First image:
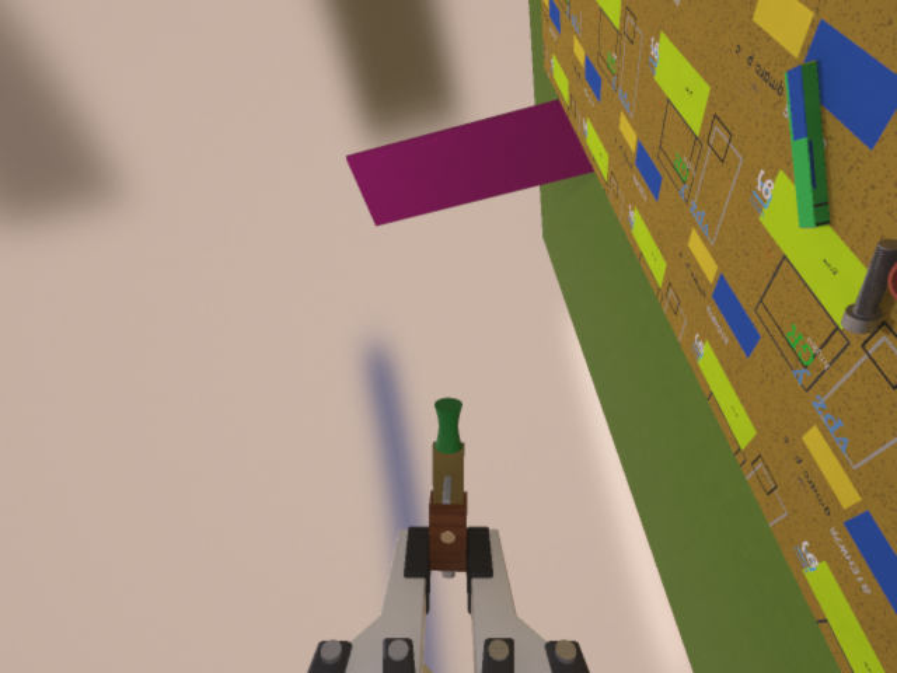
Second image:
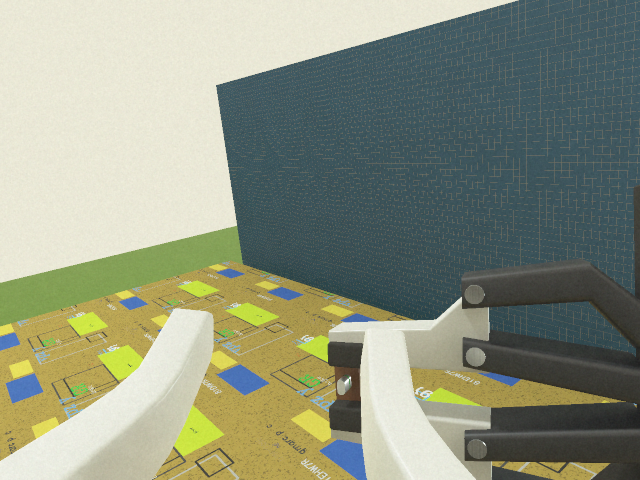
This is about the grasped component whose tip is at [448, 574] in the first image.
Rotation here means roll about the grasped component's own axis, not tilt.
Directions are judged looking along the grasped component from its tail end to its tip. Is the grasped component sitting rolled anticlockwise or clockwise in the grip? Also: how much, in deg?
Clockwise, 3°
